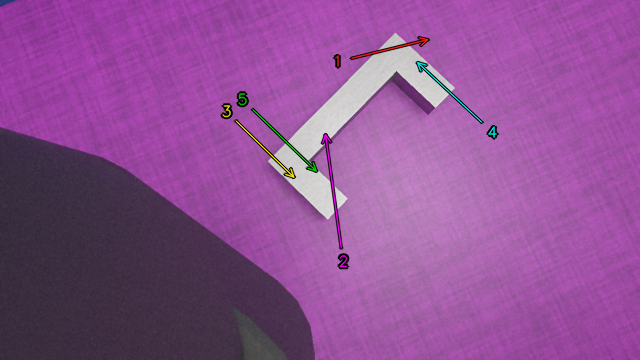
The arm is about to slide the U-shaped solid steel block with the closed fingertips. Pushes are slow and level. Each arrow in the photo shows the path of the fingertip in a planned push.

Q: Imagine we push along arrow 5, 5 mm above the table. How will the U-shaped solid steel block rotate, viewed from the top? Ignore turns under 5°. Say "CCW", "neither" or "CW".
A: CCW
